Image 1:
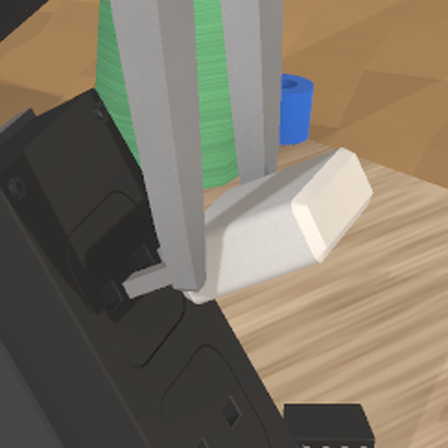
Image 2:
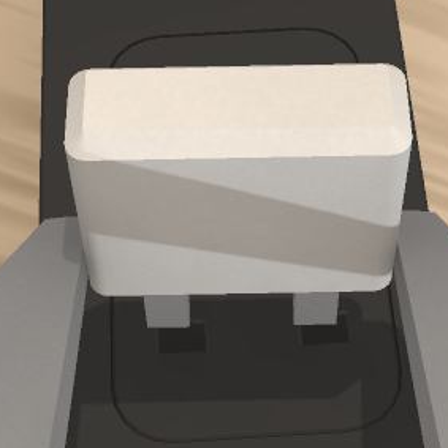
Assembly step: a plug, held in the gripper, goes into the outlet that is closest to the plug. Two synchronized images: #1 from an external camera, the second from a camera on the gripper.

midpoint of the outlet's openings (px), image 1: (128, 276)
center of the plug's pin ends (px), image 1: (147, 269)
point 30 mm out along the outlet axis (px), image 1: (237, 229)
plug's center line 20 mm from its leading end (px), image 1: (221, 242)
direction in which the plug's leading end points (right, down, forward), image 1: [-0.75, 0.30, 0.59]
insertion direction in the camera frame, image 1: [-0.73, 0.35, 0.59]
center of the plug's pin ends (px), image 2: (241, 316)
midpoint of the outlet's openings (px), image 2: (253, 332)
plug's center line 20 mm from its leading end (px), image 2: (240, 240)
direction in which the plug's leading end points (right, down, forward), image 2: [0.01, 0.56, 0.83]
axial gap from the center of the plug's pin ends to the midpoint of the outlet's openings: 4 mm
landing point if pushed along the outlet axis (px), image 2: (242, 330)
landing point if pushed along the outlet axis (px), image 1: (131, 276)

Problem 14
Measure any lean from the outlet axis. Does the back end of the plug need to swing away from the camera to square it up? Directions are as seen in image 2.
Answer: No

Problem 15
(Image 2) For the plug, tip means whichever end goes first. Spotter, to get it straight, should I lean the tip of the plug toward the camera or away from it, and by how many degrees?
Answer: Away from the camera, 3°

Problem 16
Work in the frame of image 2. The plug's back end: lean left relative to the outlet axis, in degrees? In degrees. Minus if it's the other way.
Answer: 0

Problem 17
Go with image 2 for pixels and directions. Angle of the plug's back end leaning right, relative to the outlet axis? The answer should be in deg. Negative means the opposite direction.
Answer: 0

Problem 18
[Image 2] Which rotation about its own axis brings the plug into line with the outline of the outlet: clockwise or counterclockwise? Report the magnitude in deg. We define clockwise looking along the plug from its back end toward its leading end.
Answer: 3° counterclockwise
